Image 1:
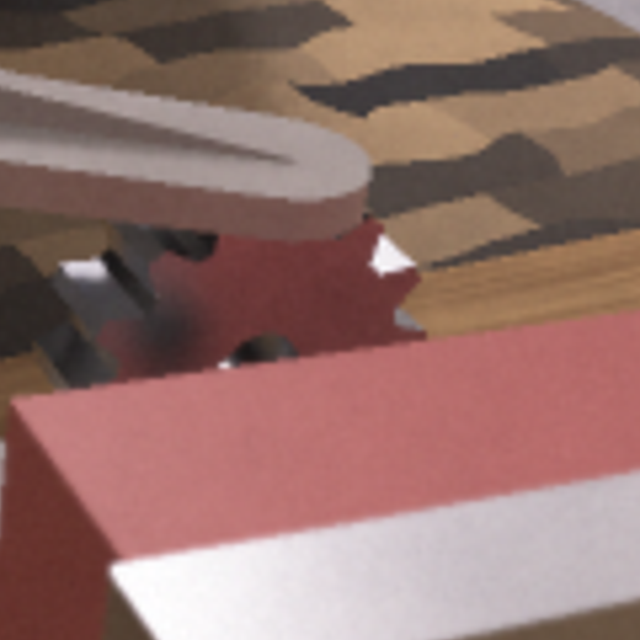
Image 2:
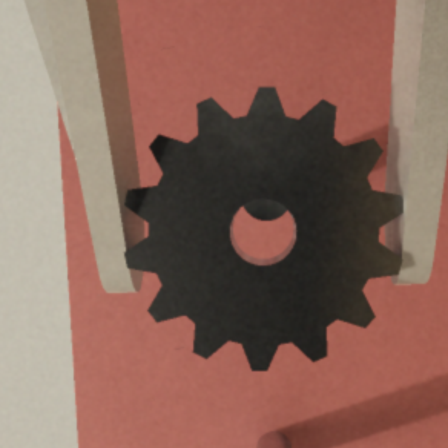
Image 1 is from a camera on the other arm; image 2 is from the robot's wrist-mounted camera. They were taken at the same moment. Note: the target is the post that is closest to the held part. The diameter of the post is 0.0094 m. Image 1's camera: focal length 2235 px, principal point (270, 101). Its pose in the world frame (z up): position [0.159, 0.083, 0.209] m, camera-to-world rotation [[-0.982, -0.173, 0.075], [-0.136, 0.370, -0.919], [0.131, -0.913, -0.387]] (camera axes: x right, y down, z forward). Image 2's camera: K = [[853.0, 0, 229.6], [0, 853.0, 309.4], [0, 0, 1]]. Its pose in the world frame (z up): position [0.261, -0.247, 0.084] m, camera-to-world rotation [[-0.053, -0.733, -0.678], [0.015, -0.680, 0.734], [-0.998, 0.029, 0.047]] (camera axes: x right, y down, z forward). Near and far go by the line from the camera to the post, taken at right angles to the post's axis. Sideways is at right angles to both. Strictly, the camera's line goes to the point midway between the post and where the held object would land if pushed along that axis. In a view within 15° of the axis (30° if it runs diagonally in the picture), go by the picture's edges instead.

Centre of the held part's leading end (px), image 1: (258, 373)
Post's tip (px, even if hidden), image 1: (260, 440)
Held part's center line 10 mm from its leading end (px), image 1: (219, 330)
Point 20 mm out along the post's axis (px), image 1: (180, 347)
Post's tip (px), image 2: (266, 195)
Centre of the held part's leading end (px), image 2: (263, 228)
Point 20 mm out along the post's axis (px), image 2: (266, 195)
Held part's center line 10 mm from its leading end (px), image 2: (263, 231)
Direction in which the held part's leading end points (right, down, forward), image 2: [0.04, -0.14, 0.99]
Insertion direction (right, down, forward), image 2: [0.04, -0.14, 0.99]
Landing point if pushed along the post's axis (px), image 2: (263, 225)
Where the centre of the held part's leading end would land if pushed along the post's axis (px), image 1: (306, 427)
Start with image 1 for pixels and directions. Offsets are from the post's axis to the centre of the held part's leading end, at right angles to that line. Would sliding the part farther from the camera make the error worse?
Yes
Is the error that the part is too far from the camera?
Yes
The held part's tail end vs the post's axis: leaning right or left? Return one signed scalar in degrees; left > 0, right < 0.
0.1
